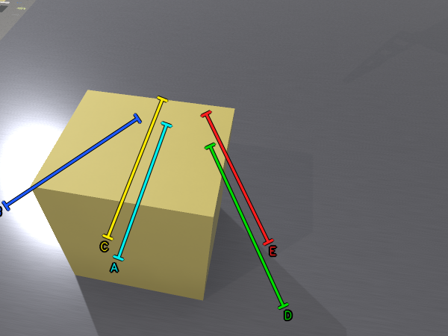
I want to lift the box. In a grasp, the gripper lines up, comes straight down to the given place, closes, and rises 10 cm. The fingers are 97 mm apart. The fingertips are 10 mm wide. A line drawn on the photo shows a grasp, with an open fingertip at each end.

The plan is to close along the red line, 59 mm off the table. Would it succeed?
No.
